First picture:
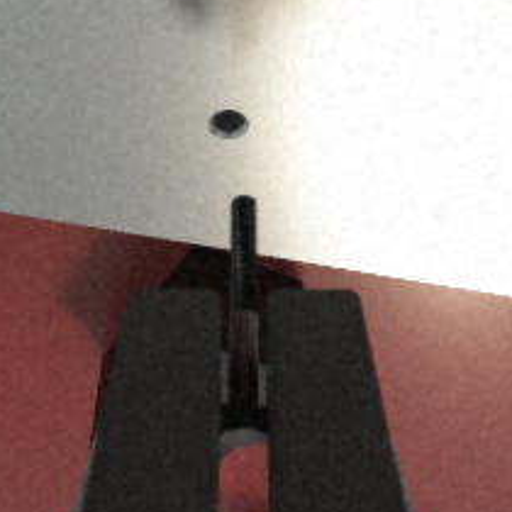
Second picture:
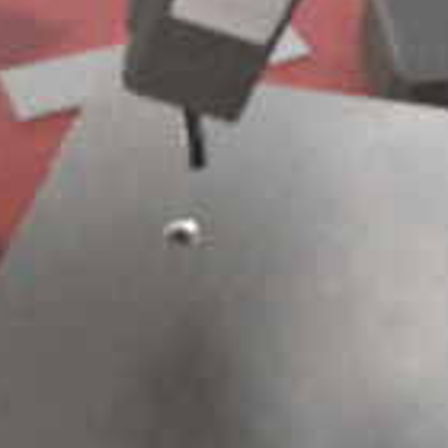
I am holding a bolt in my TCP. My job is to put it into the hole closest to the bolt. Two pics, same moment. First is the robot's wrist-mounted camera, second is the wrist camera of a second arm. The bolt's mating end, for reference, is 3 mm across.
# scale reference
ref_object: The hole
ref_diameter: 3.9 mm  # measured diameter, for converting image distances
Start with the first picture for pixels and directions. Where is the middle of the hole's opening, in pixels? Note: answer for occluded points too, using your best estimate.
[228, 124]
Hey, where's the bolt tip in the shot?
[243, 201]
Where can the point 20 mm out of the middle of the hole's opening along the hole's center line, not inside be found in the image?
[225, 253]
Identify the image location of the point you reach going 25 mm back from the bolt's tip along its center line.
[243, 435]
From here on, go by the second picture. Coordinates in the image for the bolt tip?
[197, 164]
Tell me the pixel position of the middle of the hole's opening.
[181, 232]
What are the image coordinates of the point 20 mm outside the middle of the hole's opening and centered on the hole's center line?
[183, 125]
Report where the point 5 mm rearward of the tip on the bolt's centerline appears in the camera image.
[193, 136]
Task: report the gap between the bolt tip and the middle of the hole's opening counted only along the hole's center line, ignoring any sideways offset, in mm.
14.5 mm
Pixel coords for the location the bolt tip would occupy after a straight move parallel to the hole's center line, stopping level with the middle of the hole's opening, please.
[195, 241]
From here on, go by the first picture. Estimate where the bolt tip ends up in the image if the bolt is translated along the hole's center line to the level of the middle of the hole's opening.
[243, 113]
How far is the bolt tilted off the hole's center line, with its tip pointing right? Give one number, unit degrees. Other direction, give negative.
0.0
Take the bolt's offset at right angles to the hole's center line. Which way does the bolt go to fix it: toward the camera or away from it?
Away from the camera, 2.1 mm.
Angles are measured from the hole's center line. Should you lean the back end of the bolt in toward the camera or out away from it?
toward
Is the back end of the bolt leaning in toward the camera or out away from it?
away
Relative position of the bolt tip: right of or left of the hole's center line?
right
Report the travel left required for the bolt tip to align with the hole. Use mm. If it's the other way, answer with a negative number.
1.9
